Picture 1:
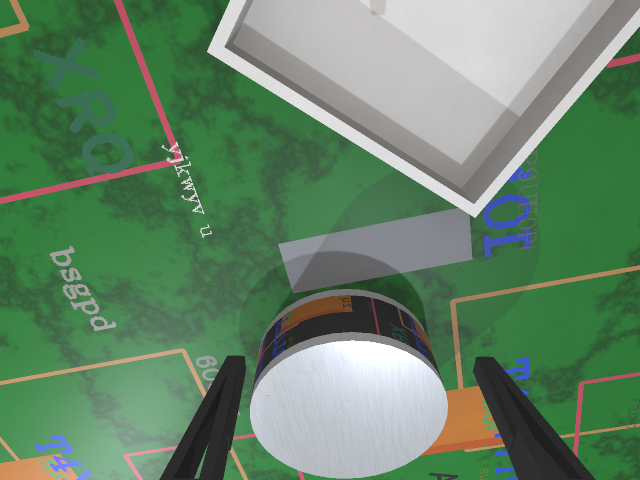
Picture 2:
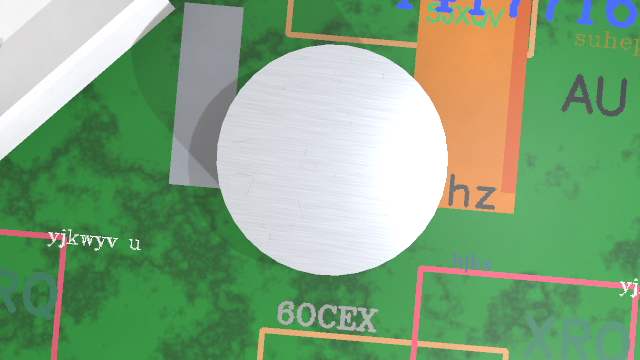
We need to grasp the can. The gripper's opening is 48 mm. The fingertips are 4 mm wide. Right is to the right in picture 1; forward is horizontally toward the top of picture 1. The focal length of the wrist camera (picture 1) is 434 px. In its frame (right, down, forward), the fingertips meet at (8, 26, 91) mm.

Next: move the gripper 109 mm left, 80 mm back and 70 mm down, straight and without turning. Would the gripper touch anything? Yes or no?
No
